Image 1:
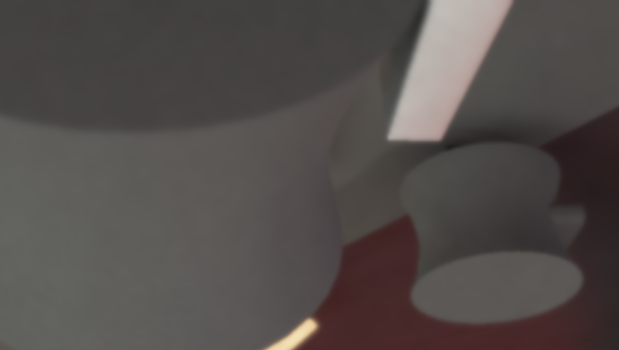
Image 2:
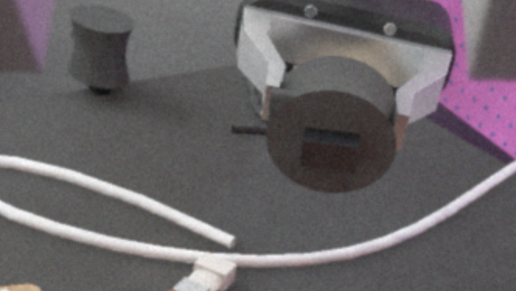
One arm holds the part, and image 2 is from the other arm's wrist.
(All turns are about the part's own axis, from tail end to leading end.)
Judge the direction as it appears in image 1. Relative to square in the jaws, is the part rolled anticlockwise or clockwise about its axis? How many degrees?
6 deg clockwise
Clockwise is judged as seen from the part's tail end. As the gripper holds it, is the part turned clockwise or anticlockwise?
clockwise
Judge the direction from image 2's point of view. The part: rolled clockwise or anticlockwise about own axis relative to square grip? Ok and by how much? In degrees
6 deg anticlockwise
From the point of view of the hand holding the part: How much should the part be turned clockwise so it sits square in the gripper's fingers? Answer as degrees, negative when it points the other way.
-6
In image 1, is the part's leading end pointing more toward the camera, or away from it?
away
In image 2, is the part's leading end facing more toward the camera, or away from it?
toward
